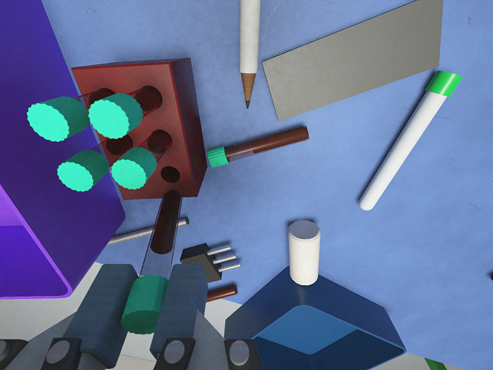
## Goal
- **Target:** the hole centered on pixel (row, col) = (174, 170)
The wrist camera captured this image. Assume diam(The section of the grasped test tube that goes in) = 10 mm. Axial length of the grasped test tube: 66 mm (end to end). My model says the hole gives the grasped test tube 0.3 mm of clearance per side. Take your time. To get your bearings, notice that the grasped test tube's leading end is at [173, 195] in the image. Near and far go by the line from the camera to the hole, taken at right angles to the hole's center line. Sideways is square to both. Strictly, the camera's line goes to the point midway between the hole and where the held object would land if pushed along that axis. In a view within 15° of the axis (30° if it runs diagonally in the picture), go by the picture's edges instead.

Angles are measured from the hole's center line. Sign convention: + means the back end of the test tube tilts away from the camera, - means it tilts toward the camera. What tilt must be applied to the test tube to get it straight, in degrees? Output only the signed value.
+4.8

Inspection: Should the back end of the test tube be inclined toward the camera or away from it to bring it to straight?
The back end should be inclined 4.8° away from the camera.

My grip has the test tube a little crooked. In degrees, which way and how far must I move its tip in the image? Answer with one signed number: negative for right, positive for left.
-7.3°

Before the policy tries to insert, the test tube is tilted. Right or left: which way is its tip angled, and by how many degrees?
Left, 7.3 degrees

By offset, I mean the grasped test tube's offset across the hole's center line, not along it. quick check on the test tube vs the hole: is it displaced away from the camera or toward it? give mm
away from the camera, 4.8 mm

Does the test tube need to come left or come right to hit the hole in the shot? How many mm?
Left, 6.5 mm

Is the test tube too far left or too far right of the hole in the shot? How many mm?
Right, 6.5 mm

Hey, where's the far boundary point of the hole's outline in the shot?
[166, 181]

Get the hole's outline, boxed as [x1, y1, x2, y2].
[160, 166, 180, 182]

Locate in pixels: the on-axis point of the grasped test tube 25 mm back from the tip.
[166, 227]

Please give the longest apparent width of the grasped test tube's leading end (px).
18

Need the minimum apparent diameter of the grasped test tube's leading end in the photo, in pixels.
14

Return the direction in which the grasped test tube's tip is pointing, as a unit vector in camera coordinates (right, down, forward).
[-0.15, -0.51, 0.85]

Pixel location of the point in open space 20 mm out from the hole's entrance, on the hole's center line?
[158, 194]

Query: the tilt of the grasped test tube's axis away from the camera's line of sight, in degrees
34.1

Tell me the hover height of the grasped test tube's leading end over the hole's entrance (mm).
9.3

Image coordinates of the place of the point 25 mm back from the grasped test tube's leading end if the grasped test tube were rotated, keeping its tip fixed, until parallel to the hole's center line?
[157, 227]
